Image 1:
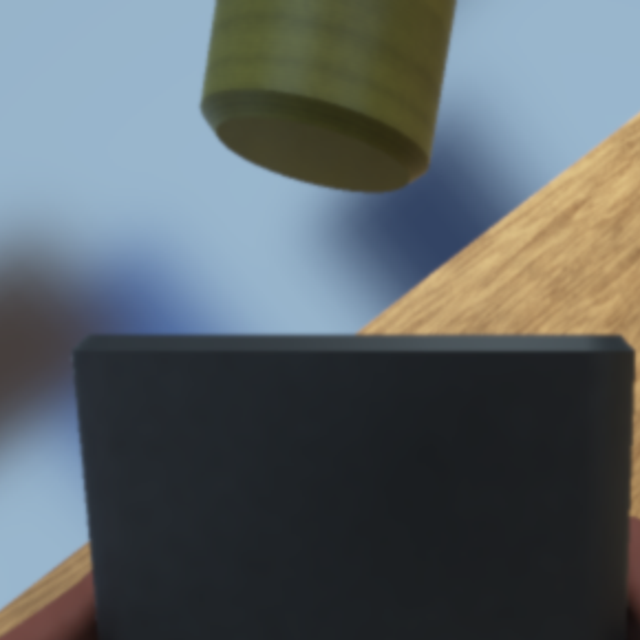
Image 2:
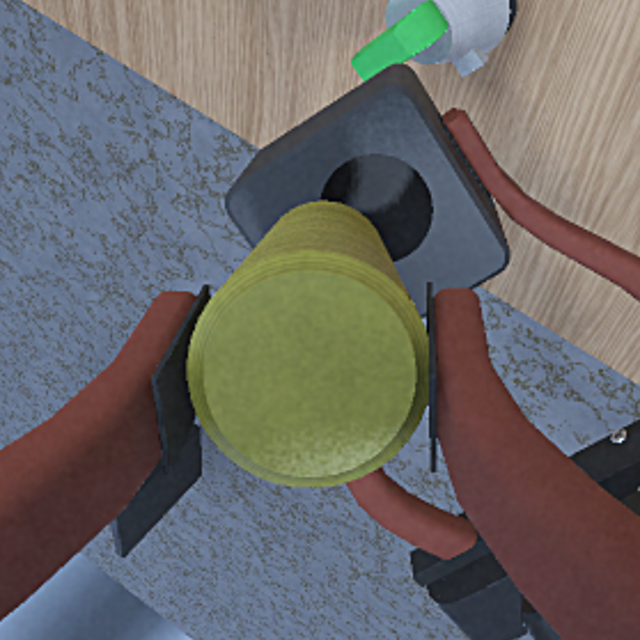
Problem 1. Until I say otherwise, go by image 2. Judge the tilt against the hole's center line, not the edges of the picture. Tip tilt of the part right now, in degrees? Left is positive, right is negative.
+2°

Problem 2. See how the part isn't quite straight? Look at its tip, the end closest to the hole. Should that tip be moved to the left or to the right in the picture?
Right

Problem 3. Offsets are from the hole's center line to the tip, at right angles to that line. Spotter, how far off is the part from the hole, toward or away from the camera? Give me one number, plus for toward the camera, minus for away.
-7 mm

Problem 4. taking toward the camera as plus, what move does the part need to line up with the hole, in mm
+7 mm

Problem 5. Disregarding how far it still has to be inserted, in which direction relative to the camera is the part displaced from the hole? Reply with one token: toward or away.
away

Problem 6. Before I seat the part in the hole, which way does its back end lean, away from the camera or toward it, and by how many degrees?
Toward the camera, by 12 degrees.

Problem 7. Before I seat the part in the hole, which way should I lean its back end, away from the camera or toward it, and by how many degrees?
Away from the camera, by 12 degrees.

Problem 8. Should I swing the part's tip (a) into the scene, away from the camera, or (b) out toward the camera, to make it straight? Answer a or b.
b

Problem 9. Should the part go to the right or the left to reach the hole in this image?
The right

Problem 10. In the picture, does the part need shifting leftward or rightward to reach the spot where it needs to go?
It needs shifting rightward.
